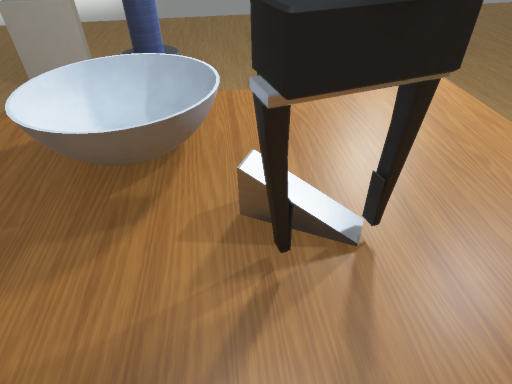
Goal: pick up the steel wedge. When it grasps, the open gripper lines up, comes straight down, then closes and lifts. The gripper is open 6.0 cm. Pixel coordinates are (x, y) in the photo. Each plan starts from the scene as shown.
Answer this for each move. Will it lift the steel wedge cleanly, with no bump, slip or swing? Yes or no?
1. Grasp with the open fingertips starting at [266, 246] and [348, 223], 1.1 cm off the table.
No
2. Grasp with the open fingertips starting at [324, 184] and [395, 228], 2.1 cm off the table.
No
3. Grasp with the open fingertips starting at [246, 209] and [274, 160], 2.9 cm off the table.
Yes
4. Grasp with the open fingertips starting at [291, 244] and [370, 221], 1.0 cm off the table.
No
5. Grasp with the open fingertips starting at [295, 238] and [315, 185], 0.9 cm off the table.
Yes
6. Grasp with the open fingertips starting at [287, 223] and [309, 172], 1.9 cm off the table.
Yes
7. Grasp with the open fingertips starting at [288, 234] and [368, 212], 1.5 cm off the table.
No
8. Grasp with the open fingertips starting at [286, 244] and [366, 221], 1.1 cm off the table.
No
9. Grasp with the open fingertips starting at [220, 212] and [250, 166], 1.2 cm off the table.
No
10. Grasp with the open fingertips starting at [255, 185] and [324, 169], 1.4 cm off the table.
No
